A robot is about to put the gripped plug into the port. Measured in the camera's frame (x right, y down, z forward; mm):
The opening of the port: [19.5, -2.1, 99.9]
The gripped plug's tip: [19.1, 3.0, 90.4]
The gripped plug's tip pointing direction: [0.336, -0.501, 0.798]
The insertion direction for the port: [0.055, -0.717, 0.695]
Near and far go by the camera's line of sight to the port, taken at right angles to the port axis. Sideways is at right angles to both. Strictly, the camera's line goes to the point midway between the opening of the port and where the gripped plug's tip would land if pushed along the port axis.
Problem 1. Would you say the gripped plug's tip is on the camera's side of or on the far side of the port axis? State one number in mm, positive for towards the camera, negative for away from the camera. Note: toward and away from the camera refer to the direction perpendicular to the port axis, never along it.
3.1

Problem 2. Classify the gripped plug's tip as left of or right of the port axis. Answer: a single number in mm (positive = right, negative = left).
1.0

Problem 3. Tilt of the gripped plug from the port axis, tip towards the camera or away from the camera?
away

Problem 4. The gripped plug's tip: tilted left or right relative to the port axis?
right
